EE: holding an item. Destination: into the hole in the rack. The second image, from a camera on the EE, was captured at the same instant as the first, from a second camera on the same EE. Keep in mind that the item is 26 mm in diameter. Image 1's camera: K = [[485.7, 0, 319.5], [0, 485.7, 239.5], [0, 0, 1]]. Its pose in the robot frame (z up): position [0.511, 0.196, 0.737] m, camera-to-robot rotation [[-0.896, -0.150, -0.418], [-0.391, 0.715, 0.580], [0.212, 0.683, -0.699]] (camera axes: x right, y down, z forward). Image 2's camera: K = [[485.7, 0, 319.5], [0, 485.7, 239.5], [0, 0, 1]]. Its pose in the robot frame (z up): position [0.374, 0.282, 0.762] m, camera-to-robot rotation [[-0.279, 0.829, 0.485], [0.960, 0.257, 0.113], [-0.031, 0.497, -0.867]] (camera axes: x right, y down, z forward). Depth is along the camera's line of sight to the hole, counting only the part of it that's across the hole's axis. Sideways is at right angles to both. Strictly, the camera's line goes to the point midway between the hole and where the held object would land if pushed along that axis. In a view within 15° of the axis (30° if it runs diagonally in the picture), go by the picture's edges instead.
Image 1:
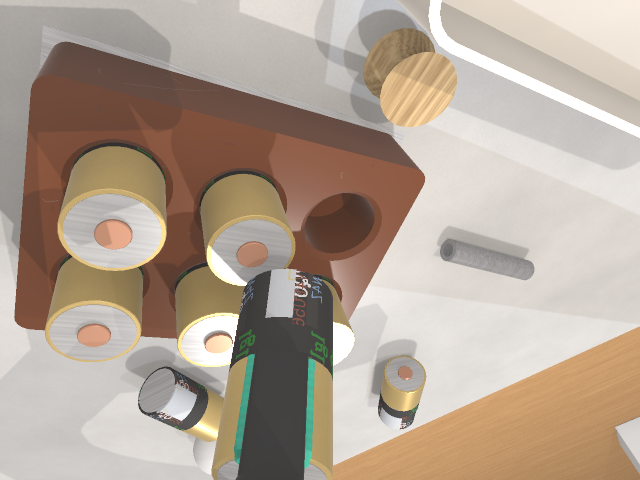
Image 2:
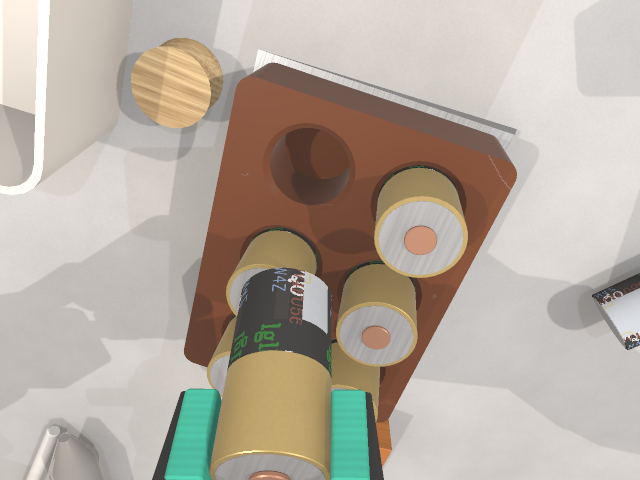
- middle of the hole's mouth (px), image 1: (341, 227)
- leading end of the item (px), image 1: (288, 298)
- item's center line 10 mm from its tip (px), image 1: (285, 326)
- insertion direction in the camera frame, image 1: [-0.26, -0.59, 0.76]
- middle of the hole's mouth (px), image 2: (308, 169)
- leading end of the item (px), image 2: (286, 297)
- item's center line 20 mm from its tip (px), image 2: (281, 357)
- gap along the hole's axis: 34 mm
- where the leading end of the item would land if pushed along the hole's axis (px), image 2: (306, 242)
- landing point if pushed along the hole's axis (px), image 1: (267, 230)
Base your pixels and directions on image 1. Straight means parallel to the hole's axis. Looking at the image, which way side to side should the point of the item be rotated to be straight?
Left
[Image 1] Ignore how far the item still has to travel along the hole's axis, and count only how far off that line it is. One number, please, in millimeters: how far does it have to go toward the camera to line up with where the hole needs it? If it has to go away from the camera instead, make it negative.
-11 mm
